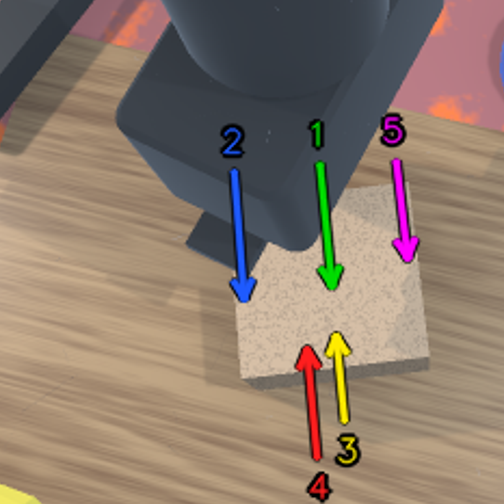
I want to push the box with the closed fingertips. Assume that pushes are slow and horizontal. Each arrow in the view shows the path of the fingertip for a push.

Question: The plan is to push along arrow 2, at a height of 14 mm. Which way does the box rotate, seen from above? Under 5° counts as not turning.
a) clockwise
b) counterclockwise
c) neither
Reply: b

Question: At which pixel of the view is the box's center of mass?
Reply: (331, 288)

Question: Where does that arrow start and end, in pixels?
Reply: From (234, 171) to (244, 298)
